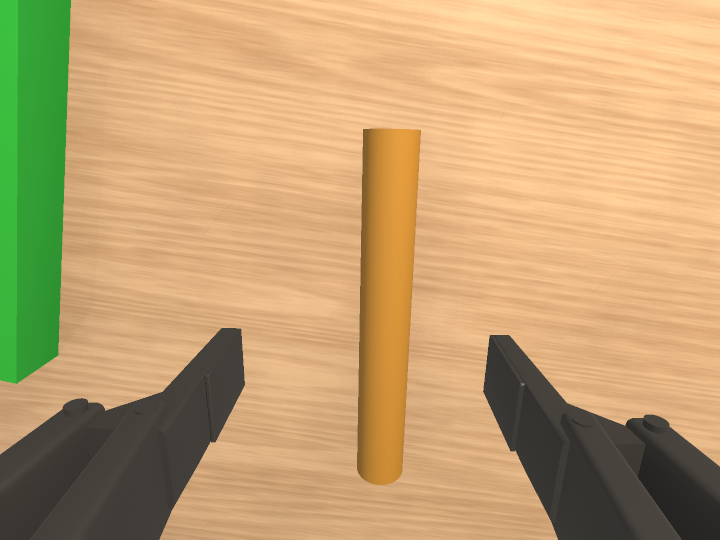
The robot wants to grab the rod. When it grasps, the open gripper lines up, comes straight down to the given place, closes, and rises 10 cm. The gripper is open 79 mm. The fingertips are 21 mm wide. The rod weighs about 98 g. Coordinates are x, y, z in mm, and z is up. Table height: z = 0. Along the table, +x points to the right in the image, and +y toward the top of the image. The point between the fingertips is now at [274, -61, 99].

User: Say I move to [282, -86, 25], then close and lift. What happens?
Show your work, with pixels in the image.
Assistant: Open fingertips: [304, 332] and [459, 336]
Their height above the table: 25 mm
Way in: clear.
The fingers overlap it by 2 mm from their tips.
They meet a corner or a slope.
That's too steep for friction to hold.
Answer: It slips out of the fingers as they lift.
